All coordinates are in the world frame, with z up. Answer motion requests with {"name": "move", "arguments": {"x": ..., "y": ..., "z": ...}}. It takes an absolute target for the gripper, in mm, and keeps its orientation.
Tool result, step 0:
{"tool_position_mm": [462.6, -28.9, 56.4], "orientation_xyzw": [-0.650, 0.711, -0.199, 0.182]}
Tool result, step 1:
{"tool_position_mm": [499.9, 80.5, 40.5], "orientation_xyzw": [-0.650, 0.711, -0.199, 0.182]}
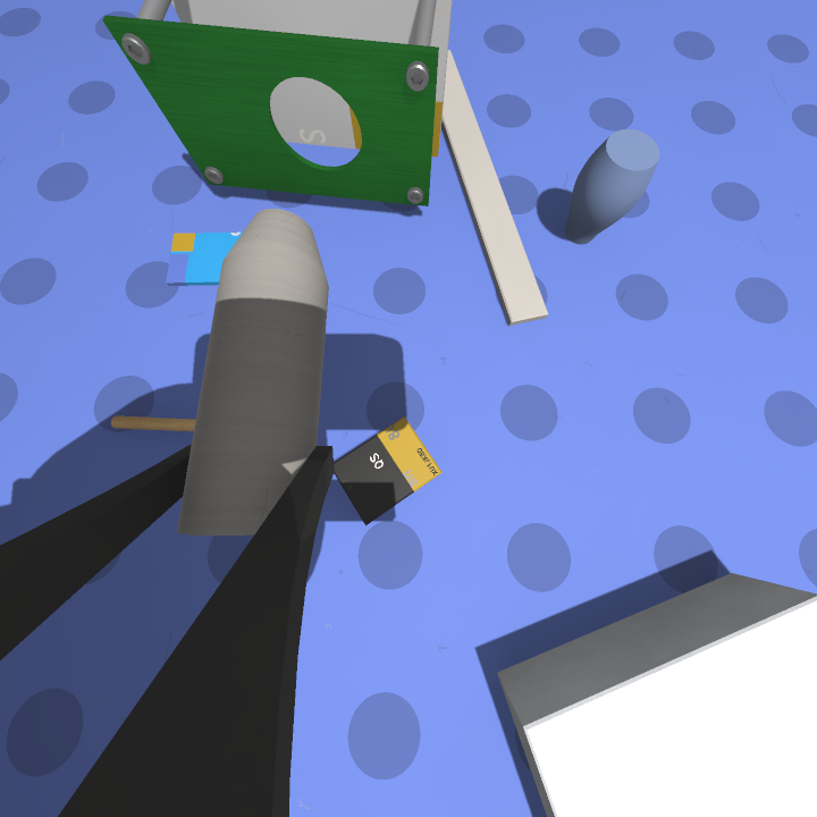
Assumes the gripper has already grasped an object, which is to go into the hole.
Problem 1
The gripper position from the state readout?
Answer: [499.9, 80.5, 40.5]
